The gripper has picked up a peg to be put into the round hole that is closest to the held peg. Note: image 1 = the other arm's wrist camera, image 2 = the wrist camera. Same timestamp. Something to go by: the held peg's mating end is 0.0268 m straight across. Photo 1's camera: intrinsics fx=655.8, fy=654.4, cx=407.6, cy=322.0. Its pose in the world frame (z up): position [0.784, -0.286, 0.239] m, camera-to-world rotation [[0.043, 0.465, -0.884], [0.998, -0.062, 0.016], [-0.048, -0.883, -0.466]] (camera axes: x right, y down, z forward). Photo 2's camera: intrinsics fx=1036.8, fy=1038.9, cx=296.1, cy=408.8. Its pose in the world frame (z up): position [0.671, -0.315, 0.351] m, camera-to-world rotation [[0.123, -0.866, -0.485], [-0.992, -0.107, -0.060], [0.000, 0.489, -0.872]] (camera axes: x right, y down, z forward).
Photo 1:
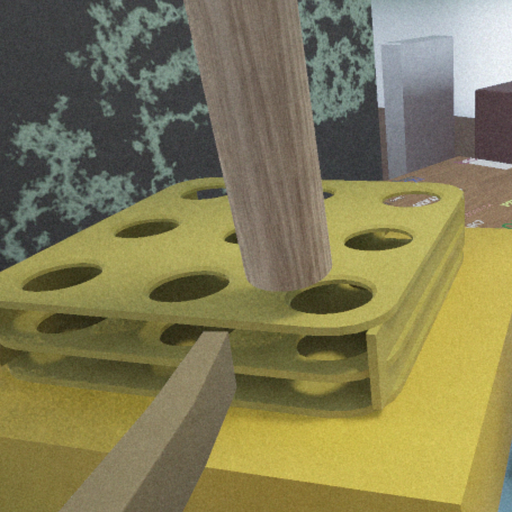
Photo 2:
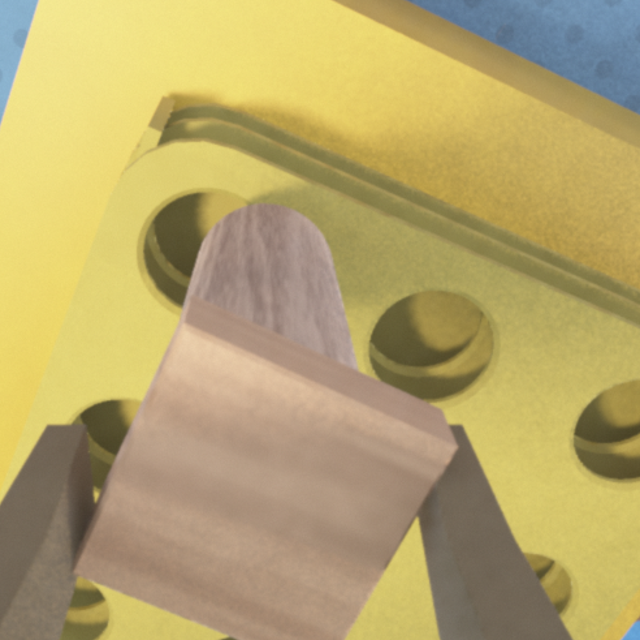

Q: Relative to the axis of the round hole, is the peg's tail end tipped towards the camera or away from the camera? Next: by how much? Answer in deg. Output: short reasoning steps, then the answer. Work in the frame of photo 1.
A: If it were straight, the peg would be seen about 68° from end-on
It's seen about 60° from end-on
Its tail end leans 68 - 60 = 8° towards the camera, so its tip points away from the camera
Answer: 8° towards

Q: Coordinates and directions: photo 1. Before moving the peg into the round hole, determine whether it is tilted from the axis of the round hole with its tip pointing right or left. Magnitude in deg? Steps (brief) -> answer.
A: Tip at [289, 267]
50 mm back along its center line: [260, 106]
If it were straight, that would be at [265, 100]
The difference has a component of 4.6 px left
At about 3.76 px/mm, that's 4.6 / 3.76 = 1.2 mm
Its tail end leans asin(1.2 / 50) = 1° that way, so its tip points right
Answer: 1° right

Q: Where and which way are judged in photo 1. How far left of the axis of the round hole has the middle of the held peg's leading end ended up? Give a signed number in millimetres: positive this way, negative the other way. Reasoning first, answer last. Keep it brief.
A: Tip at [289, 267], round hole at [330, 293]
Gap along the axis ≈ 10.8 mm
Pushed straight in, it lands at [293, 299]
Its miss has a component of 37.7 px left
Scale that way ≈ 3.15 px/mm
Offset = 37.7 / 3.15 = 12.0 mm
Answer: 12.0

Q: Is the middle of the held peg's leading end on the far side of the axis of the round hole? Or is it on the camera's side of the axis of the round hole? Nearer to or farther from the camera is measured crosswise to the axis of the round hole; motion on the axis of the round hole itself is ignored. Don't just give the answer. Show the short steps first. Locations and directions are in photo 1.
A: Photo 1: tip at [289, 267], round hole at [330, 293]
Photo 2: tip at [265, 272], round hole at [208, 258]
Let g be the gap along the axis, d the offset away from photo 1's camera, and s the offset to the right in photo 1
s ≈ -12.0 mm
In photo 1 it looks 9.2 mm out along the axis: 0.91 g + 0.42 d + 0.01 s = 9.2
In photo 2 it looks 0.3 mm out along the axis: 0.37 g + 0.9 d + 0.23 s = 0.3
Solving: g = 10.7 mm, d = -1.0 mm
Answer: Camera's side
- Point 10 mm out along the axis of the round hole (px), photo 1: [327, 264]
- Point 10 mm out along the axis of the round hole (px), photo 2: [204, 276]
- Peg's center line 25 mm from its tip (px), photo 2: [264, 306]
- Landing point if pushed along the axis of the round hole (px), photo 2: [266, 252]
